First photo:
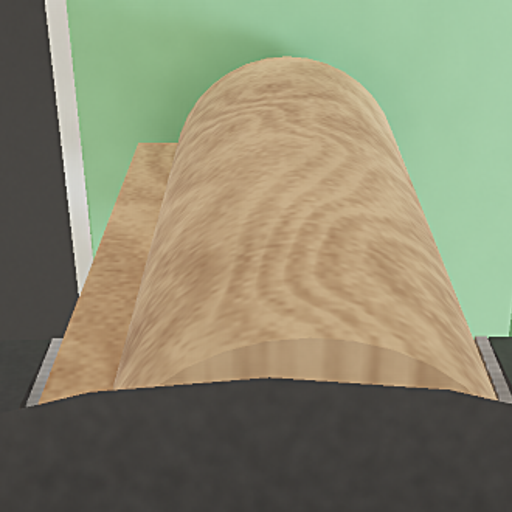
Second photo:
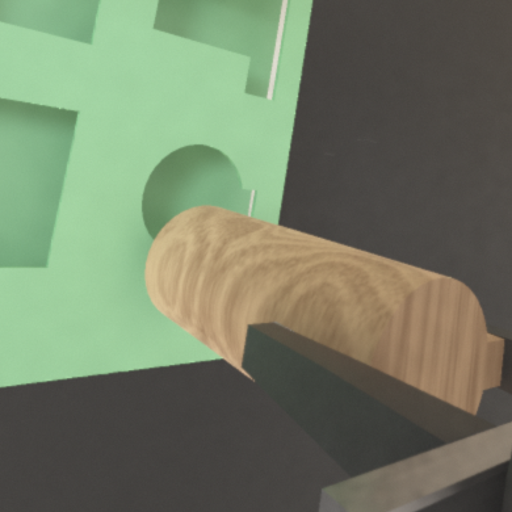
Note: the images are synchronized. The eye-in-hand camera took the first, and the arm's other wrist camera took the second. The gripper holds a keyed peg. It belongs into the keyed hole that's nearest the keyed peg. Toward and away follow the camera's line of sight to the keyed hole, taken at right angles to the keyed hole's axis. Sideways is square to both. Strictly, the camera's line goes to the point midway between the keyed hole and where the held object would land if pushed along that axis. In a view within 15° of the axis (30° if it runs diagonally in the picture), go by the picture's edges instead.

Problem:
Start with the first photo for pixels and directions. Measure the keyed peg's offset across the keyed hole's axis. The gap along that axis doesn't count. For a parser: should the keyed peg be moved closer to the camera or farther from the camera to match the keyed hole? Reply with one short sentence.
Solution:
It should be moved farther from the camera.
